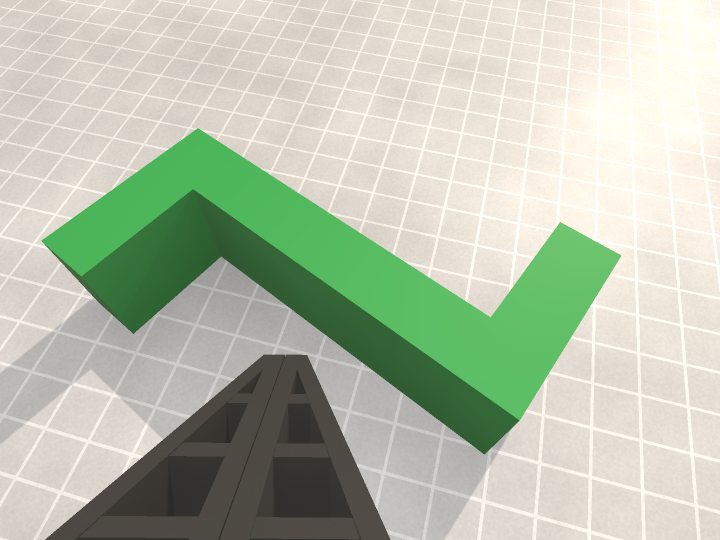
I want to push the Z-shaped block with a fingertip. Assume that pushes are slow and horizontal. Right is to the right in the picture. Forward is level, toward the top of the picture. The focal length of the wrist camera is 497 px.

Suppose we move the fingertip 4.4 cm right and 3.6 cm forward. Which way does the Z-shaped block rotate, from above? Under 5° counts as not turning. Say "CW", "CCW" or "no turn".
CCW
